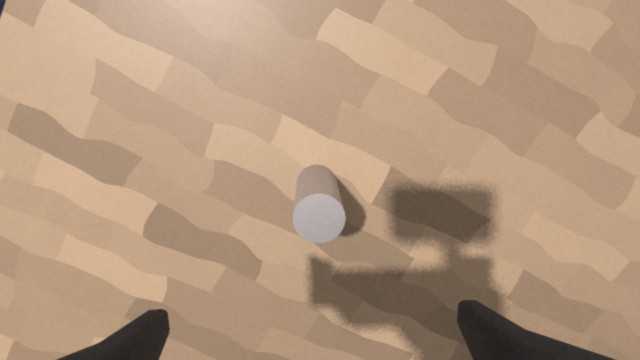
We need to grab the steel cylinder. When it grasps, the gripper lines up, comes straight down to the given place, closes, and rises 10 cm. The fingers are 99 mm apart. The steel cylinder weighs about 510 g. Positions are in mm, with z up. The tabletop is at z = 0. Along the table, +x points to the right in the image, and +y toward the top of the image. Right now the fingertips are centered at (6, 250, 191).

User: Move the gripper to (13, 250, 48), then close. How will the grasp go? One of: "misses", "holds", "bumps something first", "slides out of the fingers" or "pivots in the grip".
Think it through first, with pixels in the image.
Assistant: Open fingertips: (249, 197) and (393, 194)
Their height above the table: 48 mm
Way in: clear.
The fingers overlap it by 33 mm from their tips.
Width at the pads: 32 mm
Once gripped, the pads press on it head-on.
Weight: about 510 g
Center of mass: (317, 199), 5 mm horizontally from the middle of where it's gripped
The pads can hold that.
Answer: holds
